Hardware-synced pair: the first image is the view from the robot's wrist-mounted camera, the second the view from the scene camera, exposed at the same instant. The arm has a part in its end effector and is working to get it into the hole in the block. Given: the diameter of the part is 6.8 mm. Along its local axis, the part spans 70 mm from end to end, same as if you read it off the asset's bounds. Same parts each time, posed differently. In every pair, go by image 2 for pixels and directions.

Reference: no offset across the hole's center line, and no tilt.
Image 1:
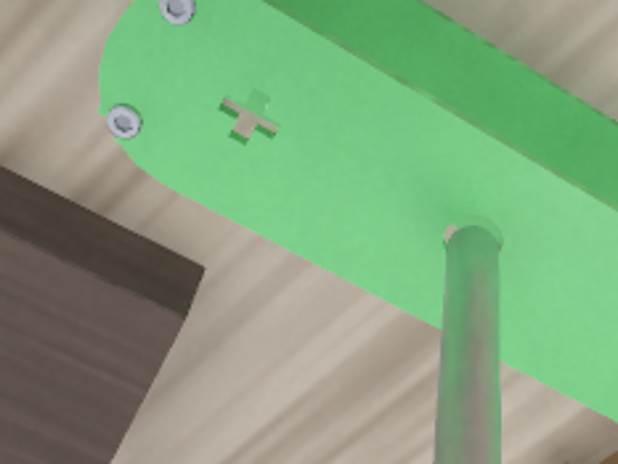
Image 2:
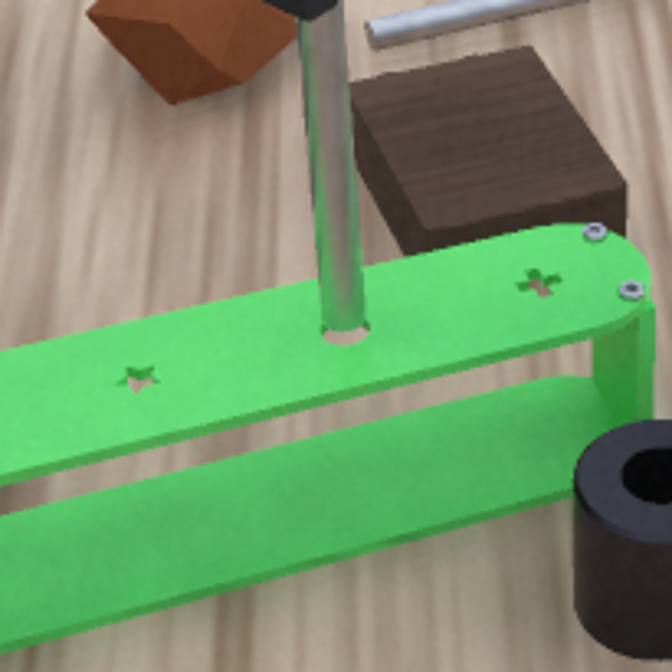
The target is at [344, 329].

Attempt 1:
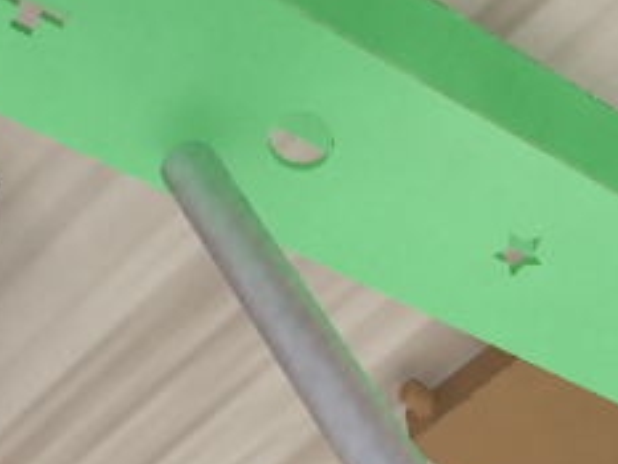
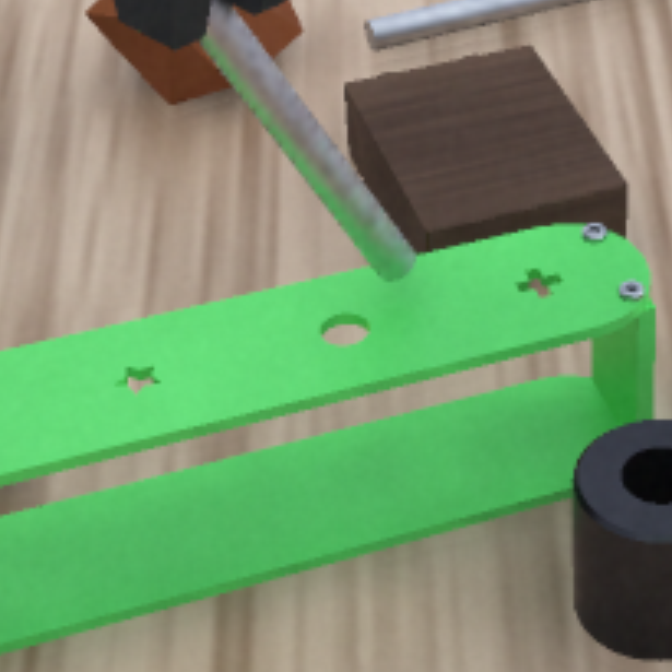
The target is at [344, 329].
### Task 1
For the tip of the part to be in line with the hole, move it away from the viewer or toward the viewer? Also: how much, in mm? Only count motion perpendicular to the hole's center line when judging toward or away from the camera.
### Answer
toward, 9.4 mm

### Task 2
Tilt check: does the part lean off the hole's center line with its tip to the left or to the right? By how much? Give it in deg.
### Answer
right, 24 deg
